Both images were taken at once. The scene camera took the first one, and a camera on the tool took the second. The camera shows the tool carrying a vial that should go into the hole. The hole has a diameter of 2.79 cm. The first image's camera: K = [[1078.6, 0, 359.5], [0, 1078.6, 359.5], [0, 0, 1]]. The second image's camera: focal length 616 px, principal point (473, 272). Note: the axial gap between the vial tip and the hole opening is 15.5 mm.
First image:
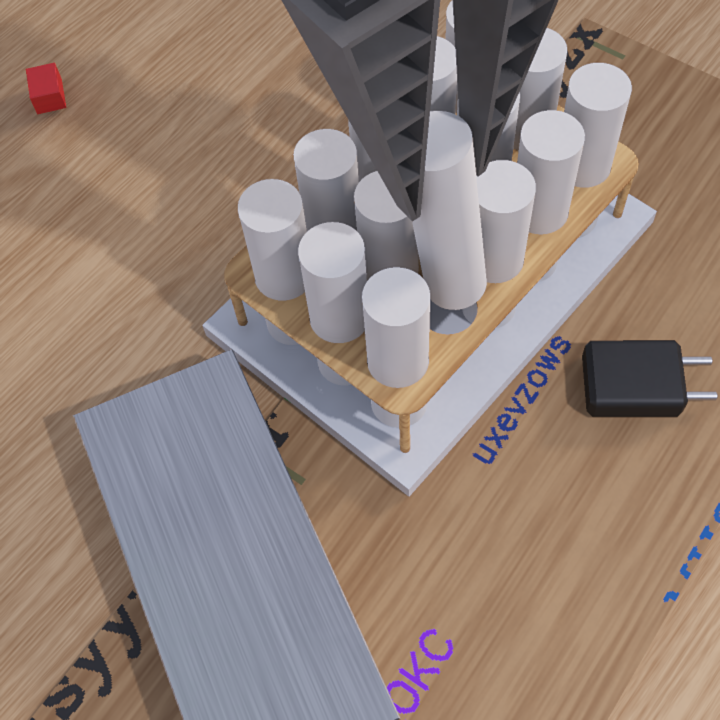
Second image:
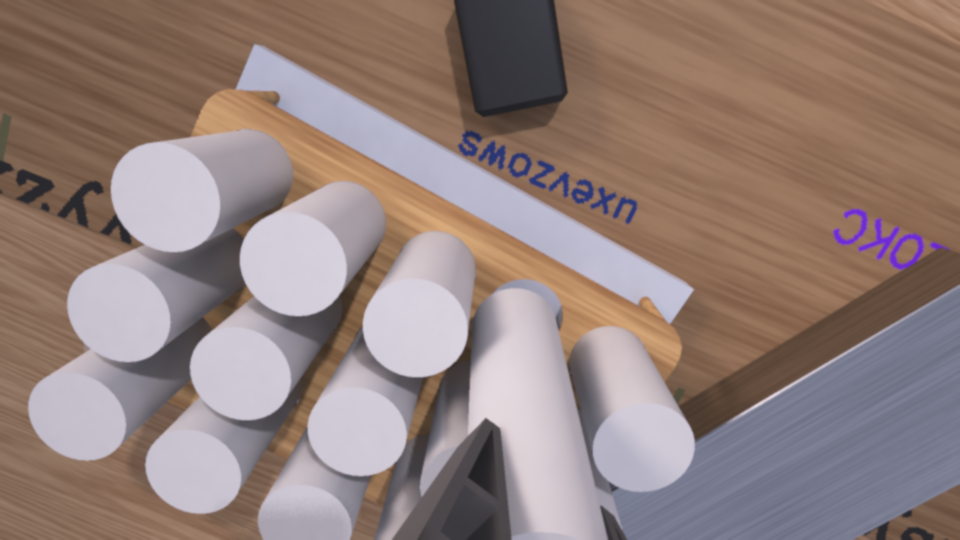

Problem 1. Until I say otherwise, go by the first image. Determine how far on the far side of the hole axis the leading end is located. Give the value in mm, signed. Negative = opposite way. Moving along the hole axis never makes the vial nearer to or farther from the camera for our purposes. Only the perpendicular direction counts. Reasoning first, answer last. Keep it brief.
The first image: leading end at (455, 284), hole at (447, 307)
The second image: leading end at (514, 325), hole at (523, 316)
Let g be the gap along the axis, d the offset away from the first image's camera, and s the offset to the right in the first image
s ≈ 3.2 mm
In the first image it looks 10.6 mm out along the axis: 0.5 g + 0.87 d - 0.01 s = 10.6
In the second image it looks -3.3 mm across the axis (right is positive): -1.0 d = -3.3
Solving: g = 15.5 mm, d = 3.3 mm
Answer: 3.3
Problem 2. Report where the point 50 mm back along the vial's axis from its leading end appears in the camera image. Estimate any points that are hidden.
(446, 220)
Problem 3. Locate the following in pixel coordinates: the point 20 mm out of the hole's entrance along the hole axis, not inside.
(448, 285)
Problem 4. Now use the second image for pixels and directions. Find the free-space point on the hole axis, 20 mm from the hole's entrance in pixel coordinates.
(525, 338)
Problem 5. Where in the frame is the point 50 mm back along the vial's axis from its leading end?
(522, 416)
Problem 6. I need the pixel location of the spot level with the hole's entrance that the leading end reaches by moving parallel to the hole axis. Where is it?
(513, 309)
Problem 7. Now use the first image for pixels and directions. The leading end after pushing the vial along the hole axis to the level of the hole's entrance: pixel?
(454, 301)
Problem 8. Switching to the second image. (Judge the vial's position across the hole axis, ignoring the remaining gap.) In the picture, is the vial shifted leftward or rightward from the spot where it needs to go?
It's shifted leftward.
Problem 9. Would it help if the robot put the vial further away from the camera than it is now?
Yes
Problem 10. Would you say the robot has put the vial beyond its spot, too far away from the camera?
No
